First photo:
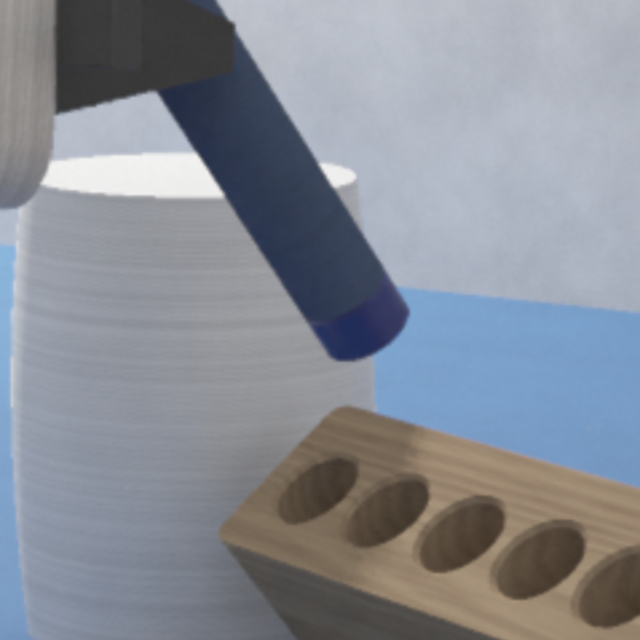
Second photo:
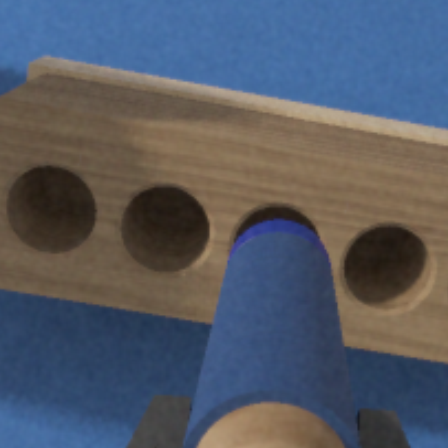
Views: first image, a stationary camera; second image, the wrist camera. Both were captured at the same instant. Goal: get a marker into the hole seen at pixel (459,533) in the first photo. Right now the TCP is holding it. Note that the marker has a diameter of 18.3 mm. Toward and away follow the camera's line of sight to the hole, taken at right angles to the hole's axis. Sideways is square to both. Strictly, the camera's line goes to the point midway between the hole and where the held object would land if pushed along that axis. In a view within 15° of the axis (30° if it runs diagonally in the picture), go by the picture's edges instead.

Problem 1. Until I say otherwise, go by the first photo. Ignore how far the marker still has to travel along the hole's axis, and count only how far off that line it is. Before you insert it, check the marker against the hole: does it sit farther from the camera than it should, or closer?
Farther
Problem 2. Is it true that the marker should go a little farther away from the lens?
No
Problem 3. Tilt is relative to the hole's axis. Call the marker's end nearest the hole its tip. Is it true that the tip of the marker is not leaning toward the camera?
No
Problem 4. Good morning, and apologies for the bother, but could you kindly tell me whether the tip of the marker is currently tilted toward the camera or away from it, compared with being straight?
Toward
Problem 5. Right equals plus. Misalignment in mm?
7.8 mm
